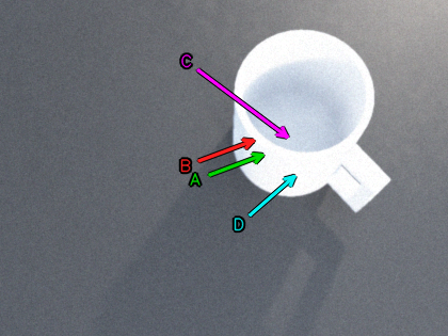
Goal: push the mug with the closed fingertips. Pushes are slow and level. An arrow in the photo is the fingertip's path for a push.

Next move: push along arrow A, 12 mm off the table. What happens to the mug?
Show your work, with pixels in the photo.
The push goes from [209, 174] to [262, 155].
In the photo, it goes mostly right.
The center of mass is at [301, 130]. Projected to the push's height, it's at [297, 142].
The push's line passes through the center of mass.
Pushing right, through the center of mass, slides it with almost no turn.
Answer: It slides along with almost no turn.
